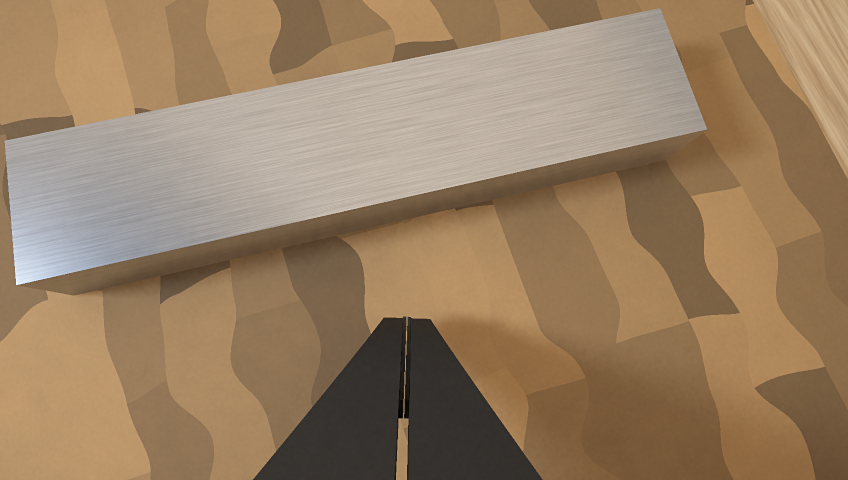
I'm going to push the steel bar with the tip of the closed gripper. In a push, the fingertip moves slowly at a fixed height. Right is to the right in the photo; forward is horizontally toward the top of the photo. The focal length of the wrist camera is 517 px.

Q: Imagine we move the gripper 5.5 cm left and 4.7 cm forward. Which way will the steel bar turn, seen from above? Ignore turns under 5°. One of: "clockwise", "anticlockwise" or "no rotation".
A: clockwise
